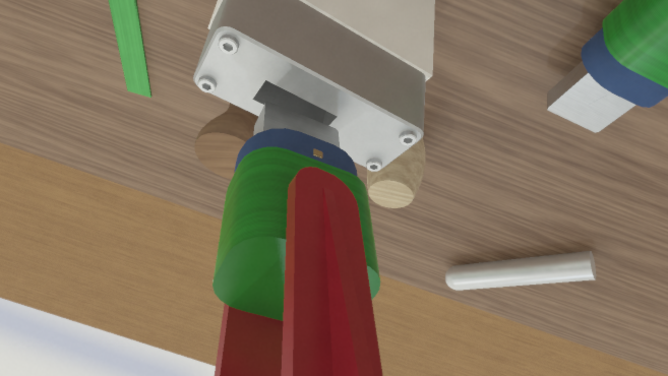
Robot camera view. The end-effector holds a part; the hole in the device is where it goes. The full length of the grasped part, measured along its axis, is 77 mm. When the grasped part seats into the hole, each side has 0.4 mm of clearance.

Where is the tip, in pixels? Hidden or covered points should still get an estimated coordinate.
(296, 126)
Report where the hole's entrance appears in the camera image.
(295, 107)
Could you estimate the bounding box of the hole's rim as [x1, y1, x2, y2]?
[252, 80, 337, 133]
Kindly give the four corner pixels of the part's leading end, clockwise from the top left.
(267, 101), (335, 128), (323, 148), (256, 123)
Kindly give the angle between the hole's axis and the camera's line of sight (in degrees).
47.9°
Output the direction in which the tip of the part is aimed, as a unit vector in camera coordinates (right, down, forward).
[0.00, -0.72, 0.69]
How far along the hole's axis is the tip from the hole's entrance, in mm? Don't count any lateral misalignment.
4.9 mm
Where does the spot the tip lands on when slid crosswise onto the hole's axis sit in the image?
(293, 117)
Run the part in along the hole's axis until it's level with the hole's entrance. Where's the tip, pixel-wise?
(298, 116)
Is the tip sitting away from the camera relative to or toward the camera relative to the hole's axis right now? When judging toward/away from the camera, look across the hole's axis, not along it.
Away
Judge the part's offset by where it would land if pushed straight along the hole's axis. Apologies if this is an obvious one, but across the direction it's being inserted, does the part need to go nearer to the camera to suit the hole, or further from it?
nearer
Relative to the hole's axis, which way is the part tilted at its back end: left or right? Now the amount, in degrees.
Right, 6.3°
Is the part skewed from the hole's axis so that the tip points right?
No
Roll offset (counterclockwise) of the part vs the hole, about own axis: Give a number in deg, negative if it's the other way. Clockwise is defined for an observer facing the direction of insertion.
4.9
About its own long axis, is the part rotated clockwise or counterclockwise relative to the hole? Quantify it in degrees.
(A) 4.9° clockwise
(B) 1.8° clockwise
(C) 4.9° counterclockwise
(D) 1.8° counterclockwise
C
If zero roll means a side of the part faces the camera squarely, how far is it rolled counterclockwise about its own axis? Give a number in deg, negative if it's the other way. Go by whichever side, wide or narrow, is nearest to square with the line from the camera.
-24.6
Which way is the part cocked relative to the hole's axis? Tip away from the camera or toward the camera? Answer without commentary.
Away
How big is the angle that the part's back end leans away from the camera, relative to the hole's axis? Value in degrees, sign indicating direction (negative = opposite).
-16.3
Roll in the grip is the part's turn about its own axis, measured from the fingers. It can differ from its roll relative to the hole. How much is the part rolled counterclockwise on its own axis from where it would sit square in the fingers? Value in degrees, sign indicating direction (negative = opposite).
4.9
